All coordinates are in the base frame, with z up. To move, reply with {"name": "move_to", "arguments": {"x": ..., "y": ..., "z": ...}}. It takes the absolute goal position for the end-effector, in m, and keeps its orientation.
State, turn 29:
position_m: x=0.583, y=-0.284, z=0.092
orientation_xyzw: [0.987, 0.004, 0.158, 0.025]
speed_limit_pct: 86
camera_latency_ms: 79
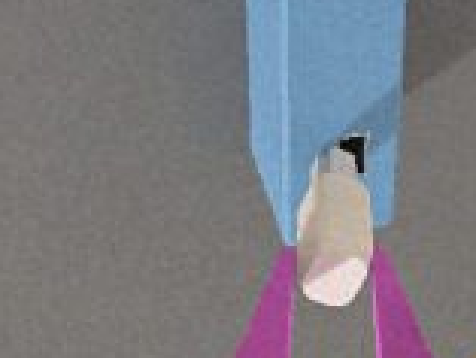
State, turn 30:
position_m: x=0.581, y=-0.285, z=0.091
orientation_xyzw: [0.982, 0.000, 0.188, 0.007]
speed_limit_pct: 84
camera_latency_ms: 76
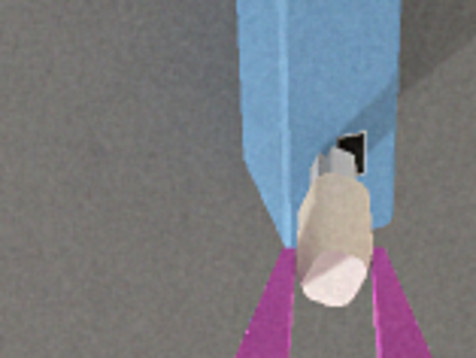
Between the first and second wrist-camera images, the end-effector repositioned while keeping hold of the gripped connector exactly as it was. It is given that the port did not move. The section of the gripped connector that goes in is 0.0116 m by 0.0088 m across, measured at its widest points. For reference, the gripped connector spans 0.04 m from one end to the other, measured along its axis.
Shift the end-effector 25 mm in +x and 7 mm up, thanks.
{"name": "move_to", "arguments": {"x": 0.606, "y": -0.285, "z": 0.098}}
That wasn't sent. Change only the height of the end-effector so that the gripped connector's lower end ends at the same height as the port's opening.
{"name": "move_to", "arguments": {"x": 0.581, "y": -0.285, "z": 0.089}}
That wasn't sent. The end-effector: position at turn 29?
x=0.583, y=-0.284, z=0.092
